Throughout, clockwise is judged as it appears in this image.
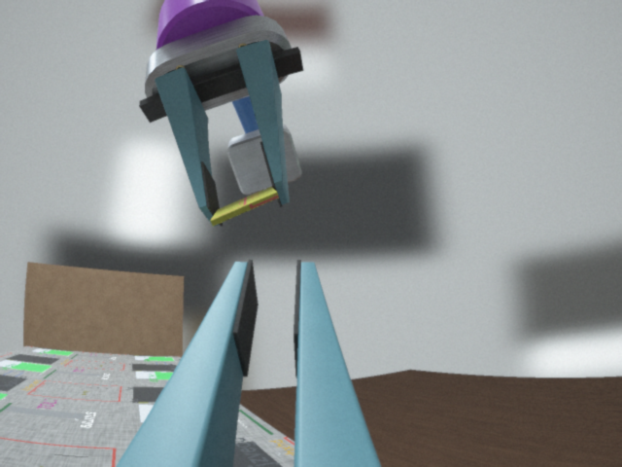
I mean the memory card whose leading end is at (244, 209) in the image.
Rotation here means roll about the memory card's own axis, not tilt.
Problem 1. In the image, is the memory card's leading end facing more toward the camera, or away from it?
Toward
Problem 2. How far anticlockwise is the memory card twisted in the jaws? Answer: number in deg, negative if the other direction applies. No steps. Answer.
4.8
